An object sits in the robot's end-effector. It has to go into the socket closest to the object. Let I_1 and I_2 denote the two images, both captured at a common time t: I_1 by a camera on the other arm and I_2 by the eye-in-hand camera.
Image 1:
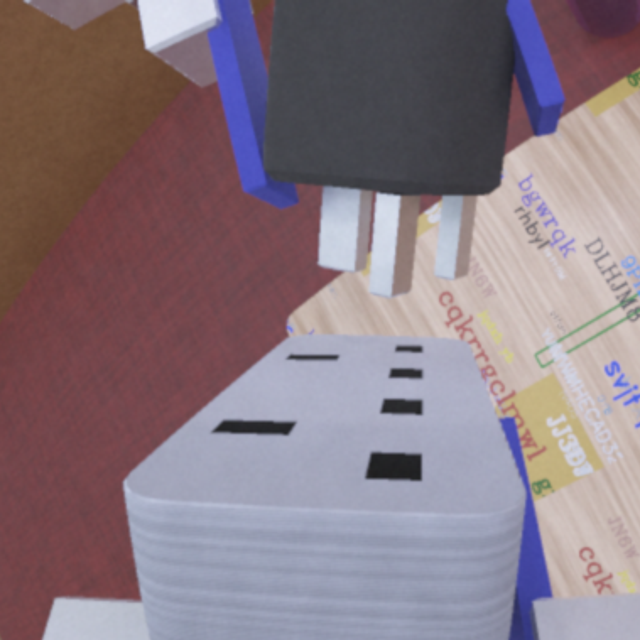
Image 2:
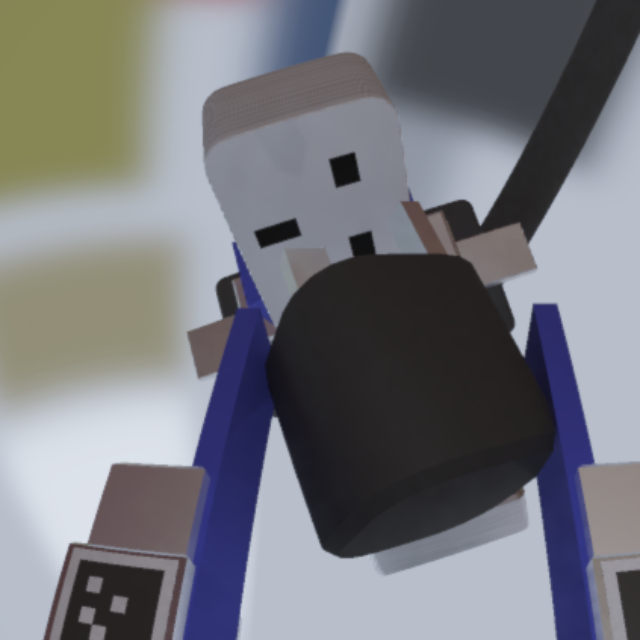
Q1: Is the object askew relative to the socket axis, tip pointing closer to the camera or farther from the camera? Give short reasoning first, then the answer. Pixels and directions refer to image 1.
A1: If it were straight, the object would be seen about 86° from end-on
It's seen about 79° from end-on
Its rear end leans 86 - 79 = 7° closer to the camera, so its tip points farther from the camera
Final answer: farther

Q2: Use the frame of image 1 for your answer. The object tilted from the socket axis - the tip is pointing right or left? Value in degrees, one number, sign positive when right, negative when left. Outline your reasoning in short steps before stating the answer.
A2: Tip at [376, 275]
30 mm back along its center line: [390, 108]
If it were straight, that would be at [380, 110]
The difference has a component of 10.1 px right
At about 5.81 px/mm, that's 10.1 / 5.81 = 1.7 mm
Its rear end leans asin(1.7 / 30) = 3° that way, so its tip points left
Final answer: -3

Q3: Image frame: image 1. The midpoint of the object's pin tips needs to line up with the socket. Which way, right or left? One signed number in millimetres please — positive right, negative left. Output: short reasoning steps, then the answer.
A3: Tip at [376, 275], socket at [354, 358]
Gap along the axis ≈ 14.6 mm
Pushed straight in, it lands at [375, 354]
Its miss has a component of 20.6 px right
Scale that way ≈ 5.54 px/mm
Offset = 20.6 / 5.54 = 3.7 mm
Final answer: -3.7

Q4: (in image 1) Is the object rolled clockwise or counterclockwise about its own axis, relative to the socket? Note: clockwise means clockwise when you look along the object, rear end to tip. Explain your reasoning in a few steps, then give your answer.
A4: Across its tip, its midline runs from [324, 265] to [433, 287]
Matched to the socket, that would run from [313, 270] to [440, 281]
So it's rolled about 28° clockwise
Final answer: clockwise

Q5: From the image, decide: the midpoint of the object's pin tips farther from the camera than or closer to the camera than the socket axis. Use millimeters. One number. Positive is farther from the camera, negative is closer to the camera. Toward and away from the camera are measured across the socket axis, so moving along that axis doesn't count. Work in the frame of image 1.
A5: +3.3

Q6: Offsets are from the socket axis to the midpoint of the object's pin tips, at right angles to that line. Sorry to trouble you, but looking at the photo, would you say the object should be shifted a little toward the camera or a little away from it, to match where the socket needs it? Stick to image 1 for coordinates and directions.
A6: toward

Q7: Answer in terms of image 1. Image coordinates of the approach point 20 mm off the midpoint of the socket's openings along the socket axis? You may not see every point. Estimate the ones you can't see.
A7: [355, 245]

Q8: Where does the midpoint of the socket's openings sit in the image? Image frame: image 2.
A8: [311, 222]

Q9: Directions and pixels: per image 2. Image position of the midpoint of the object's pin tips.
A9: [337, 252]

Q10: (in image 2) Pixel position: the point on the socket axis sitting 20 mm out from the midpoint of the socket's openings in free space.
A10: [330, 290]

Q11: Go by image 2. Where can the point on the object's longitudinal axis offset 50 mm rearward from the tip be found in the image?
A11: [440, 496]

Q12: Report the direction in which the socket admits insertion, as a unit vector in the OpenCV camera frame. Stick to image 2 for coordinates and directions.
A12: [-0.31, -0.77, 0.56]

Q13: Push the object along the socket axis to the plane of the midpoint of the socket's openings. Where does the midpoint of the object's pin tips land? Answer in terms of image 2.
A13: [323, 205]

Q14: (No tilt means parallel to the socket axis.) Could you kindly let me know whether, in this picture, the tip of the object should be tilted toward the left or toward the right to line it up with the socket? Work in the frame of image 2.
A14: The tip should be tilted toward the right.
